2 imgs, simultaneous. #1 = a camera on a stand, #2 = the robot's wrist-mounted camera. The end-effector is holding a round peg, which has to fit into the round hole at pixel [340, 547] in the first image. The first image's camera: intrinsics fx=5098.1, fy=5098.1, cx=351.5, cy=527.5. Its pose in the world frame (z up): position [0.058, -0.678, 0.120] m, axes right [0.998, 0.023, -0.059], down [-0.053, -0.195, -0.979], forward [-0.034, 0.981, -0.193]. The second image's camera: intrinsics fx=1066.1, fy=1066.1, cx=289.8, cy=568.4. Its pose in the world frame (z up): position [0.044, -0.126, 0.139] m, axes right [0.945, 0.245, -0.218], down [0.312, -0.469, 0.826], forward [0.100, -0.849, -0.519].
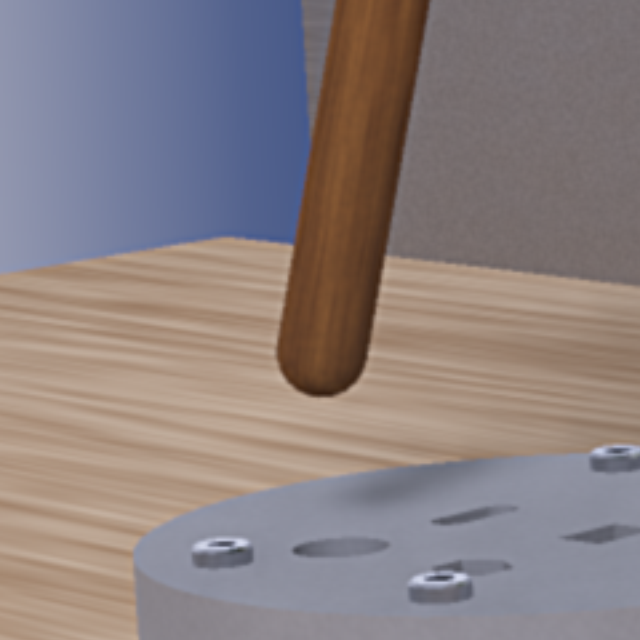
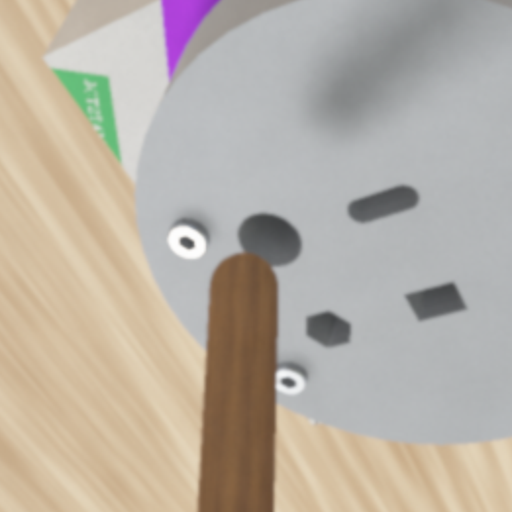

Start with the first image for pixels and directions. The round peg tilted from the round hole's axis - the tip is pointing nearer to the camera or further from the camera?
further
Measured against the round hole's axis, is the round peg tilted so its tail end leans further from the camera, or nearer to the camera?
nearer
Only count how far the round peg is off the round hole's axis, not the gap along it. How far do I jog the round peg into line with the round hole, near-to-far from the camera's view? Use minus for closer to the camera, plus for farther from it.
-7 mm
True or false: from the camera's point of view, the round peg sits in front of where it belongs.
False
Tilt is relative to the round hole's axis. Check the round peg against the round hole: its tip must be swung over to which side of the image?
Right
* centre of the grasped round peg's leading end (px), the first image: (314, 395)
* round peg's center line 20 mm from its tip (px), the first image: (351, 182)
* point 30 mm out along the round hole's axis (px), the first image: (320, 218)
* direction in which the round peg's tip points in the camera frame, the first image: [-0.17, 0.95, 0.25]
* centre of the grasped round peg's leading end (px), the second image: (245, 262)
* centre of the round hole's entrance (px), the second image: (269, 240)
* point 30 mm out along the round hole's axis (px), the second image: (212, 407)
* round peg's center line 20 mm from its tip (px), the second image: (240, 398)
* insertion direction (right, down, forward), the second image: [0.22, -0.83, 0.52]
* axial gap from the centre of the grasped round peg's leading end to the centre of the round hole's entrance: 13 mm
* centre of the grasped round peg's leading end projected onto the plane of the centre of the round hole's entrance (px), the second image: (269, 194)
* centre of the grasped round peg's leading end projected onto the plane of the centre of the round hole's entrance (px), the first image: (323, 533)
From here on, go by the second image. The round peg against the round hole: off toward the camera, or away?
toward the camera
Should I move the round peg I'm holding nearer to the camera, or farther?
I should move it farther.
